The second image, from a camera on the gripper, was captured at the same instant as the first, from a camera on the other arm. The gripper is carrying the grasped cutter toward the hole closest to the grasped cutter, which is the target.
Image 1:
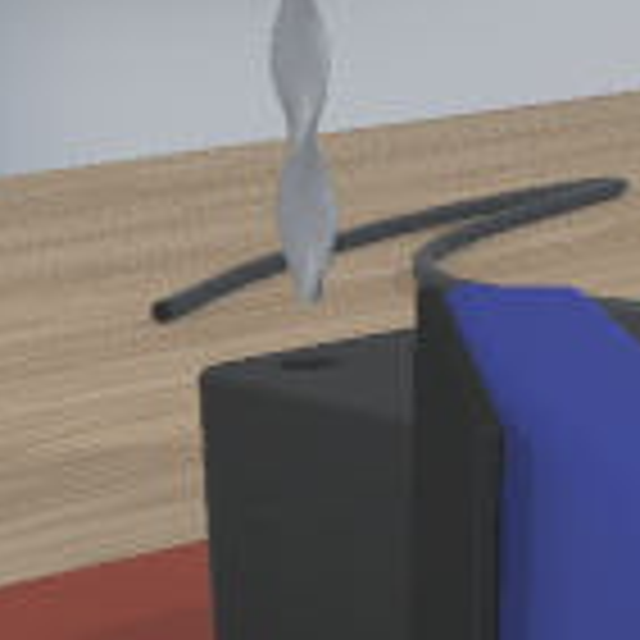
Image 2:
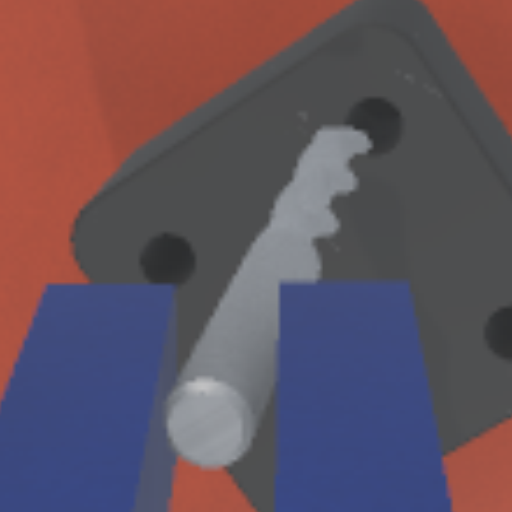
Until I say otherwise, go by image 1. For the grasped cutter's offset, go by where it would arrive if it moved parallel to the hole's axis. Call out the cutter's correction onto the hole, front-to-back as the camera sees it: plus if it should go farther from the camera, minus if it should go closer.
+2.8 mm
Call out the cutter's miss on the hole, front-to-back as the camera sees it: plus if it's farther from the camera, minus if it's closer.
-2.8 mm
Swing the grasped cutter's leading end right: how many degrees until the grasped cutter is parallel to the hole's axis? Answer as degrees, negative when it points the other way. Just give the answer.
1
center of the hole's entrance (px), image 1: [309, 363]
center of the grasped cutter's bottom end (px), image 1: [308, 299]
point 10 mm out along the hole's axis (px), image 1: [303, 260]
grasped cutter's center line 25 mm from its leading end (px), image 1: [299, 40]
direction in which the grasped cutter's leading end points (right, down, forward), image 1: [0.04, 1.00, -0.02]
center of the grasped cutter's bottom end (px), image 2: [343, 140]
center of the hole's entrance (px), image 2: [374, 126]
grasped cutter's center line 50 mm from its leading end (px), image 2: [272, 288]
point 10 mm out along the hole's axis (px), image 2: [367, 146]
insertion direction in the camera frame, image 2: [0.12, -0.31, 0.94]
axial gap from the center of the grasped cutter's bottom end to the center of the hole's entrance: 6.7 mm
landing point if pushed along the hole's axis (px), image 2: [348, 127]
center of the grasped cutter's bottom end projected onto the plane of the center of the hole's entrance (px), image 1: [312, 368]
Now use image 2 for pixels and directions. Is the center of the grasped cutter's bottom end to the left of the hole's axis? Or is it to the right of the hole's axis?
left
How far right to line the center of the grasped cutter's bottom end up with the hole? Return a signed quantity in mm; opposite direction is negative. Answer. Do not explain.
2.8
